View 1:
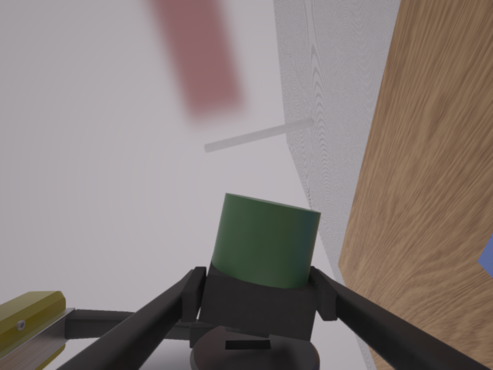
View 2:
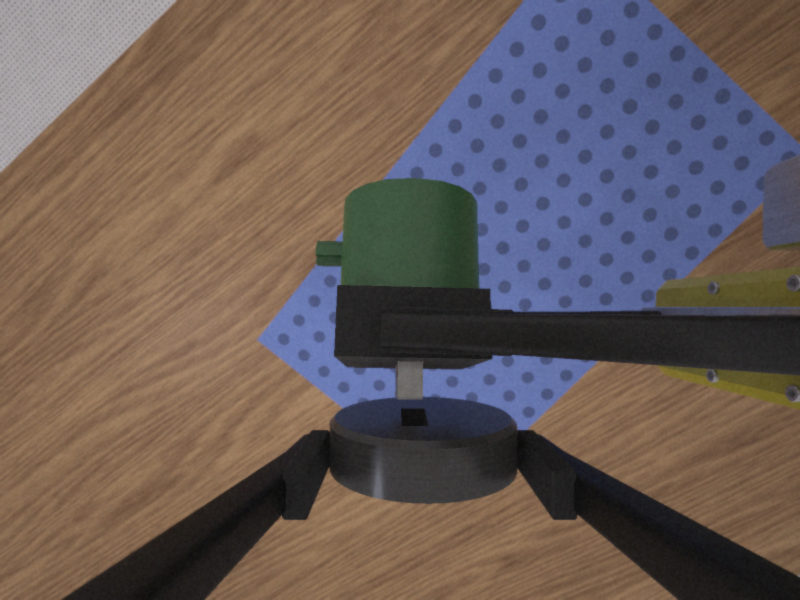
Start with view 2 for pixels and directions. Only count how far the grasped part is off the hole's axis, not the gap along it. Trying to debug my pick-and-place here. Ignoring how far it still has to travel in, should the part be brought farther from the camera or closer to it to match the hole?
Farther
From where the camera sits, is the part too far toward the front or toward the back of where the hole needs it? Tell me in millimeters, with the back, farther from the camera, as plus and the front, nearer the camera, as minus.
-1 mm
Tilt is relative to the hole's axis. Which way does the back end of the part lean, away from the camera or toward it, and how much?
Away from the camera, 11.5 degrees.
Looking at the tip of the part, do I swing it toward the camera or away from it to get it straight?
Away
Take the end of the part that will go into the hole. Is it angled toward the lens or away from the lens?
Toward the lens
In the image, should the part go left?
No
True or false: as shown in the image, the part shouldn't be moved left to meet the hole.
True
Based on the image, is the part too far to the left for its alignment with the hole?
Yes
